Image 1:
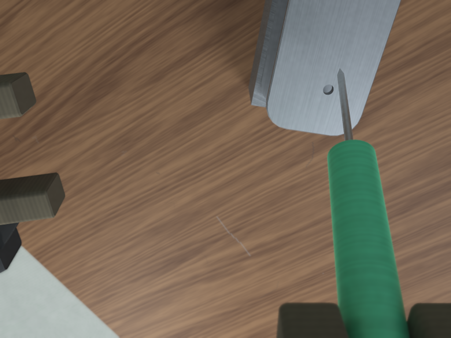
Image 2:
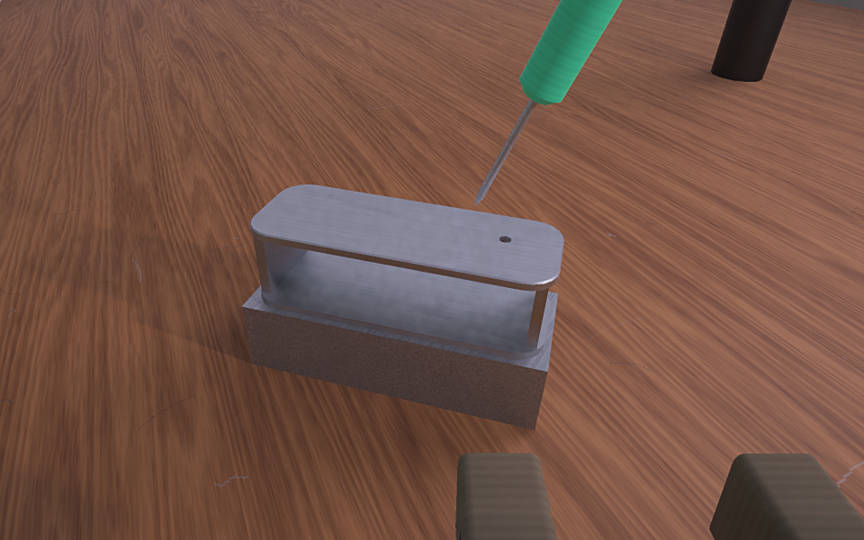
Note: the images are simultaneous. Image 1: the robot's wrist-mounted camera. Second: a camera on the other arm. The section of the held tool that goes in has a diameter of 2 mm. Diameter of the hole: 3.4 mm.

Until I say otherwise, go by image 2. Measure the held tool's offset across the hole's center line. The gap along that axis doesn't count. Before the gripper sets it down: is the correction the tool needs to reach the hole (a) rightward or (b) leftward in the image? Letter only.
a
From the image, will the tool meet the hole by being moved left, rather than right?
No
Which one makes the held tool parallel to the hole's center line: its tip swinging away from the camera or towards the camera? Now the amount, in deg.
Towards, 6°
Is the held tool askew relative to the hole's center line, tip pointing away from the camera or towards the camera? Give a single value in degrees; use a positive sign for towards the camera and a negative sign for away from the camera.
-6
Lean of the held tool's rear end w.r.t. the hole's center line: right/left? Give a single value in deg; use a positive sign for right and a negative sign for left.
21
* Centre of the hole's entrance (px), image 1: (328, 89)
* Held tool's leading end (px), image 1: (339, 68)
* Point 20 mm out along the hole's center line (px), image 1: (344, 111)
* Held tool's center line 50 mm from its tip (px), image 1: (358, 211)
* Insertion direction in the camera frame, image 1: [0.00, -0.47, 0.88]
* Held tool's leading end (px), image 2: (474, 205)
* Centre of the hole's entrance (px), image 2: (505, 239)
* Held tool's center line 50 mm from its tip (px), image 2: (579, 21)
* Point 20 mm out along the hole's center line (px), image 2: (514, 170)
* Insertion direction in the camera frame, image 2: [-0.04, 0.82, 0.57]
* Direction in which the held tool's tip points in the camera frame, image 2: [-0.37, 0.67, 0.64]
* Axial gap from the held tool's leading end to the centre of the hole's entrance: 9.4 mm
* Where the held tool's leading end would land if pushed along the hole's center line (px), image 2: (471, 236)
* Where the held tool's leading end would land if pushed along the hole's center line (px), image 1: (332, 61)
